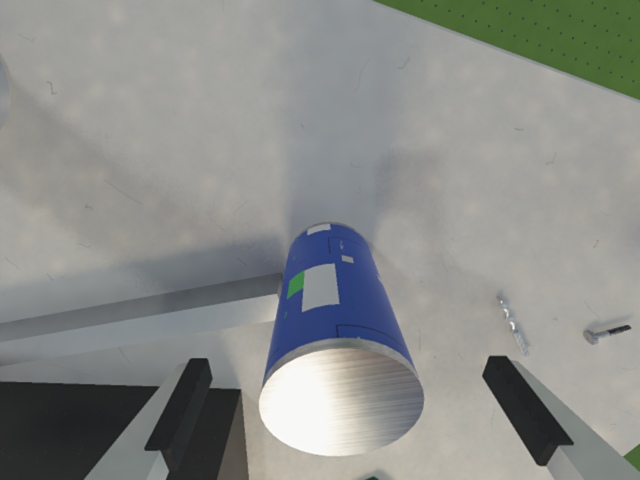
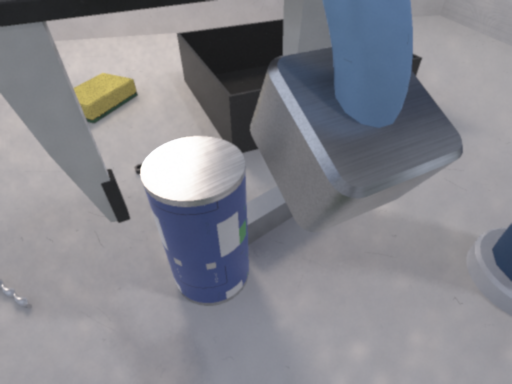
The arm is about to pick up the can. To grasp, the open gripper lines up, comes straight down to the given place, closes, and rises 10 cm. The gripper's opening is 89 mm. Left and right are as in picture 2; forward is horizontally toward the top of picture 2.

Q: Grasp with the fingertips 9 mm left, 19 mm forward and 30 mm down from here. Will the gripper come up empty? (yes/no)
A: no
